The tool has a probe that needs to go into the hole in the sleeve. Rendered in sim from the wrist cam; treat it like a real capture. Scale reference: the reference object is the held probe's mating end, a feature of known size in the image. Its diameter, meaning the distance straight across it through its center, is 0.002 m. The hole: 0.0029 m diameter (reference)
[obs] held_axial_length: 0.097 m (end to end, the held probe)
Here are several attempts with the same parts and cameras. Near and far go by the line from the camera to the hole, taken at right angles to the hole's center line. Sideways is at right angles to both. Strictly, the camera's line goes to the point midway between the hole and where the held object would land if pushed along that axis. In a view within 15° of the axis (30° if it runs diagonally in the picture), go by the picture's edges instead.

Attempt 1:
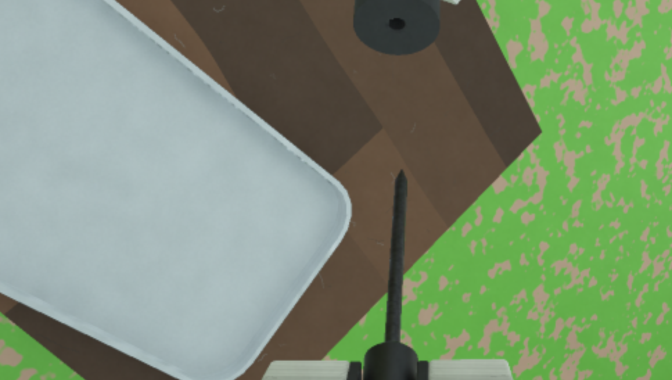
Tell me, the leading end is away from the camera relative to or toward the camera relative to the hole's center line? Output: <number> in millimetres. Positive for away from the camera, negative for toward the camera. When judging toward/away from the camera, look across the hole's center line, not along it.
+2.8
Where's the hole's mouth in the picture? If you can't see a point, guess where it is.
[396, 25]
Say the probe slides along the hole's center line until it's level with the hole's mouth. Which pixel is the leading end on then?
[405, 37]

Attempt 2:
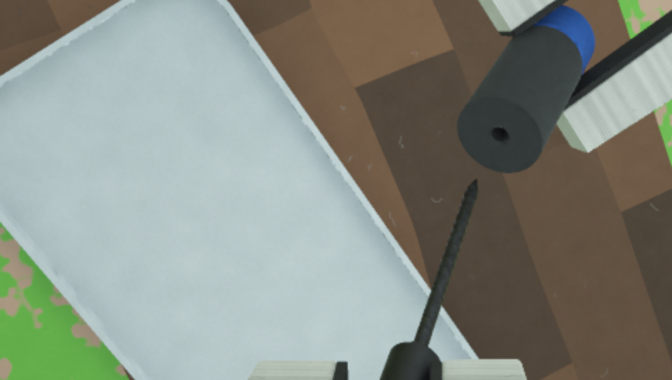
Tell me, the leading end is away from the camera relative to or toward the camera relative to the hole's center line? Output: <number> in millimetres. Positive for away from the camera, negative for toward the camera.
+0.9
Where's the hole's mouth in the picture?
[499, 135]
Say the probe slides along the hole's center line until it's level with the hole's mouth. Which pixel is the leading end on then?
[499, 141]

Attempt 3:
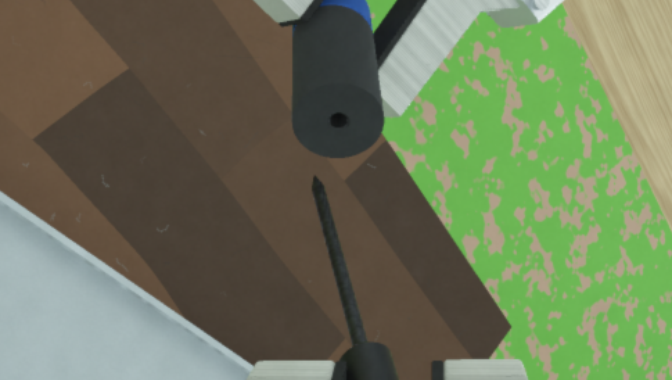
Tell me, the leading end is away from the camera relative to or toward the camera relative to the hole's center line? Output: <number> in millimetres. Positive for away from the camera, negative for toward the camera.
+2.5
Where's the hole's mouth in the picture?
[338, 121]
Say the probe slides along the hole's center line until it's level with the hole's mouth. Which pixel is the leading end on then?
[313, 135]

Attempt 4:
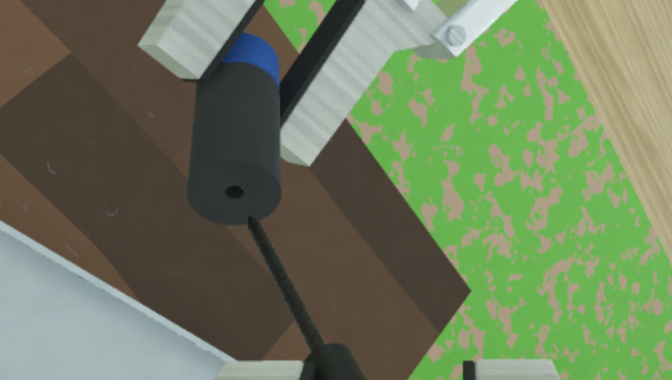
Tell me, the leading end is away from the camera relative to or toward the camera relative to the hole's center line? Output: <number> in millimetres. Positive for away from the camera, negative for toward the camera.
-2.4
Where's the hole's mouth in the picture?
[234, 193]
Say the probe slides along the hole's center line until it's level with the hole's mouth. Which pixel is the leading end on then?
[249, 183]

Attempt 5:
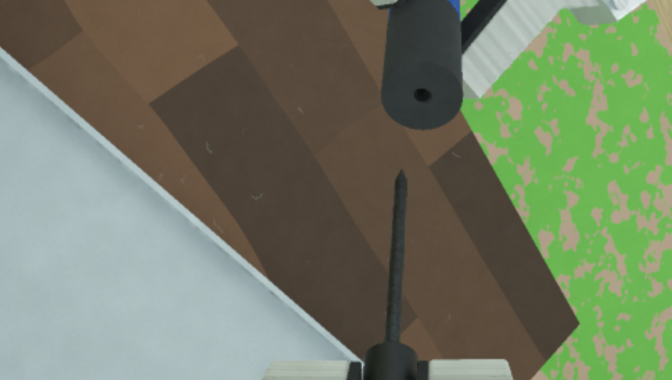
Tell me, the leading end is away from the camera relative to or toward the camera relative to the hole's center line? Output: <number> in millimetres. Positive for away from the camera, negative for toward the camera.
-3.0
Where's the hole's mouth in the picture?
[422, 96]
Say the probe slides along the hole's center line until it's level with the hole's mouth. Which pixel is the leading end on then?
[406, 81]

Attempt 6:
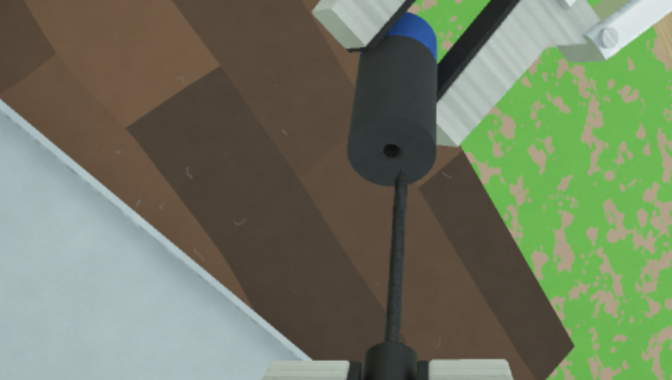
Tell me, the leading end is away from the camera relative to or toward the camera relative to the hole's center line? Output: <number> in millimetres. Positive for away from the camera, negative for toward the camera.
-3.9
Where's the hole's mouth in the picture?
[391, 152]
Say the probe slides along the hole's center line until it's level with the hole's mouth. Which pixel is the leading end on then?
[403, 134]
